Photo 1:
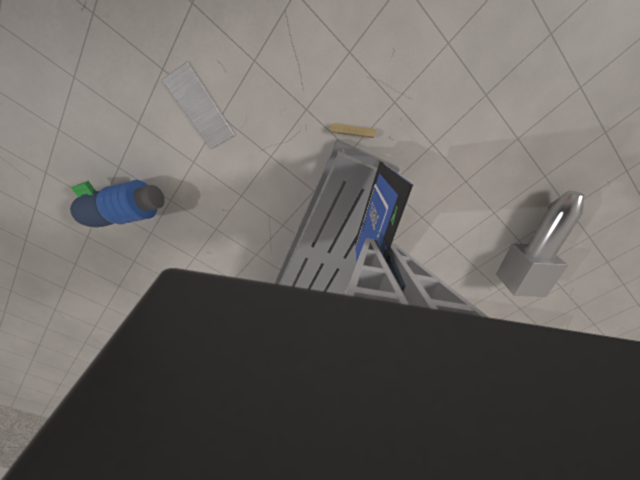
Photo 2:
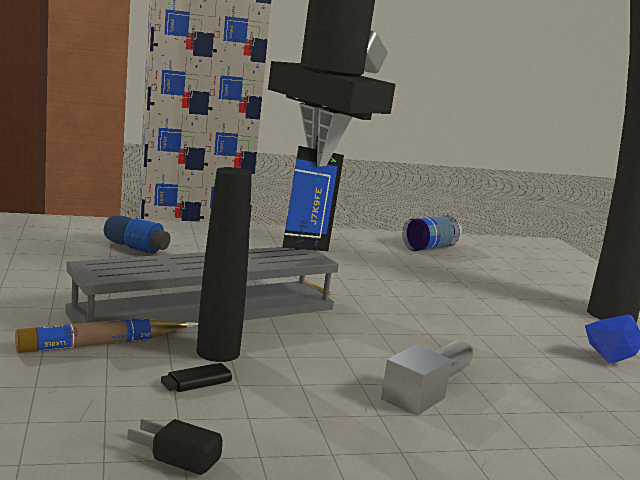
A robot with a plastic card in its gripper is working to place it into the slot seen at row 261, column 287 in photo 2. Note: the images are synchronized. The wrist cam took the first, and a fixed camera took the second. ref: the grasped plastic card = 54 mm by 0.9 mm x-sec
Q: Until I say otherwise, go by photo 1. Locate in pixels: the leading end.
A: [367, 203]

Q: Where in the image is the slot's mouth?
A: [361, 229]

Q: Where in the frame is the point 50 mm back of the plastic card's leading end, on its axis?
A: [374, 228]

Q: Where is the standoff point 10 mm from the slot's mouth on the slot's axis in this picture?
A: [363, 237]

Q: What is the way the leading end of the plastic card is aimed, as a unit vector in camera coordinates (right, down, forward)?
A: [0.10, -0.36, 0.93]

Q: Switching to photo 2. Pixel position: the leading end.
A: [305, 249]

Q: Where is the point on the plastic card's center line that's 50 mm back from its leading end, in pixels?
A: [315, 192]

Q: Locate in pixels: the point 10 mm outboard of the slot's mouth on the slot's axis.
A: [288, 249]

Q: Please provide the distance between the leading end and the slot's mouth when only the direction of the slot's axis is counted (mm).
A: 6 mm

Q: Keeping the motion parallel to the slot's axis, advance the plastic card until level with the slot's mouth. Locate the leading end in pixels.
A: [305, 256]

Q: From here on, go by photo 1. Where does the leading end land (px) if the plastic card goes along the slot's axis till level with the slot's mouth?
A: [366, 199]

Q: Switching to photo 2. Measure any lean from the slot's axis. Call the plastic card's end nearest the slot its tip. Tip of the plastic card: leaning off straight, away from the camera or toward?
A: Toward

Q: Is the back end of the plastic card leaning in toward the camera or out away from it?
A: away

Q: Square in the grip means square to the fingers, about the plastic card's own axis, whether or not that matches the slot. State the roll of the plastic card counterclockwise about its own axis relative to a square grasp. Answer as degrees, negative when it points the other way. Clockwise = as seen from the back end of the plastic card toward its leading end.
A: -1

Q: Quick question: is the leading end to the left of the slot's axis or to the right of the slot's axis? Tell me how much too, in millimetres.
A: Right, 14 mm

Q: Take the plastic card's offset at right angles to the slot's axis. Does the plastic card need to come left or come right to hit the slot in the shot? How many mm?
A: Left, 14 mm

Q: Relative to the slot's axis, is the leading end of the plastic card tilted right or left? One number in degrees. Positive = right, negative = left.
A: -3

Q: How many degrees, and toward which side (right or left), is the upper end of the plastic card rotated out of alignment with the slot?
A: 3° to the right

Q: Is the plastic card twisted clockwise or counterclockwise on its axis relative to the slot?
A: Counterclockwise

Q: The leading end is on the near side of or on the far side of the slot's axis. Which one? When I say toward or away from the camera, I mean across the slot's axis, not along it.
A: Far side
